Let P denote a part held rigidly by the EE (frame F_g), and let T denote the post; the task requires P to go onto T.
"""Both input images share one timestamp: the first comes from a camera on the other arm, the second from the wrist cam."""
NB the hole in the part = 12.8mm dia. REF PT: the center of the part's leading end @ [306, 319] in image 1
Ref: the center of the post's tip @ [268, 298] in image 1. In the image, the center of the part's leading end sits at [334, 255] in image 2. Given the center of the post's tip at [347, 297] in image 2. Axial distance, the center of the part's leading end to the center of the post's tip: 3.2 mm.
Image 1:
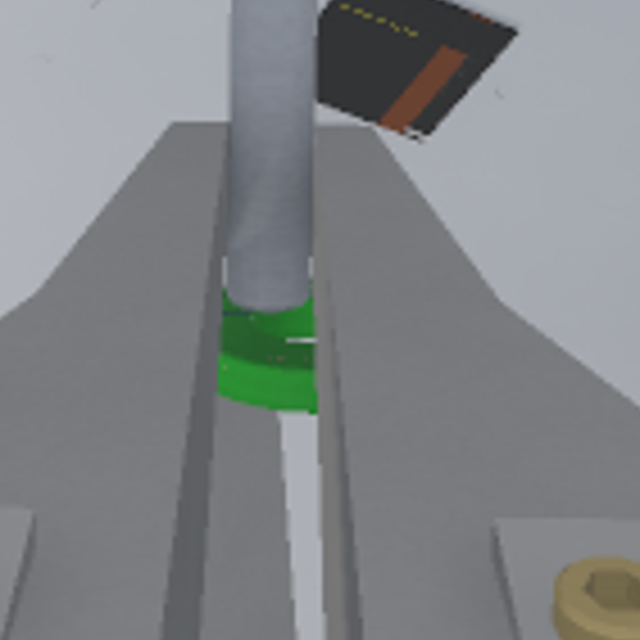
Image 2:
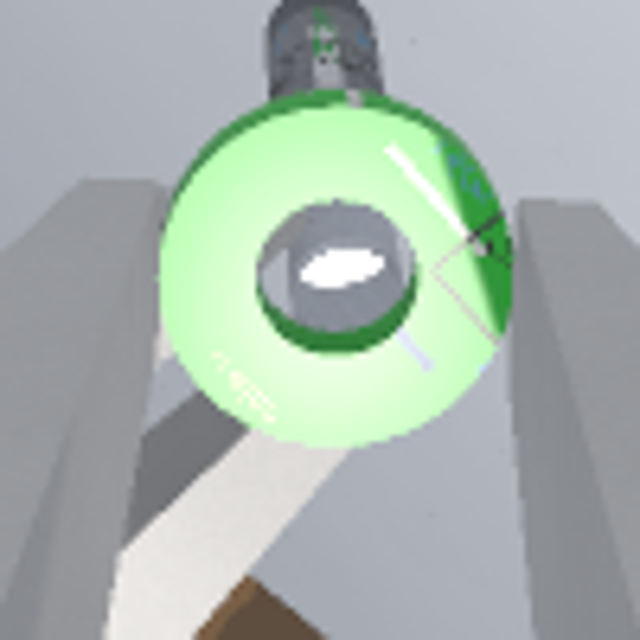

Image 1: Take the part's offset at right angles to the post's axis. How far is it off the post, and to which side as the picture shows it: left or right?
4 mm to the right

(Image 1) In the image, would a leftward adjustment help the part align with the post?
Yes

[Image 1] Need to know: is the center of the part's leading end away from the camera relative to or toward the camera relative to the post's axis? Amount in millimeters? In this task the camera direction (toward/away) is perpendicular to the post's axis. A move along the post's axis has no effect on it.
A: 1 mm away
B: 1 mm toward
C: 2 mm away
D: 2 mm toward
C

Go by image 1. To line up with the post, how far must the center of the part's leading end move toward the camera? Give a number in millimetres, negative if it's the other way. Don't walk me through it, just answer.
2

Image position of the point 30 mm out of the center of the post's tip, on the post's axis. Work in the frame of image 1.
[263, 555]

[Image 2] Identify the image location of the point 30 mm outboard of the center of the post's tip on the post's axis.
[365, 462]

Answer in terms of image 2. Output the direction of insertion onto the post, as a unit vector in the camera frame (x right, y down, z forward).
[-0.02, -0.14, 0.99]

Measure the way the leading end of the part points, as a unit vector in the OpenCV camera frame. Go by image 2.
[-0.03, -0.16, 0.99]

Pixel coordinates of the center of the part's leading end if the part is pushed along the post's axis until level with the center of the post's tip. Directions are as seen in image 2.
[333, 241]

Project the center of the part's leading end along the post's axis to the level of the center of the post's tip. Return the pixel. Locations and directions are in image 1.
[307, 292]

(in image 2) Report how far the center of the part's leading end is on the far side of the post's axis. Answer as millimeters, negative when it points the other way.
-5

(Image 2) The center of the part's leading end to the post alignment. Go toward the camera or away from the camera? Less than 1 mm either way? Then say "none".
Away
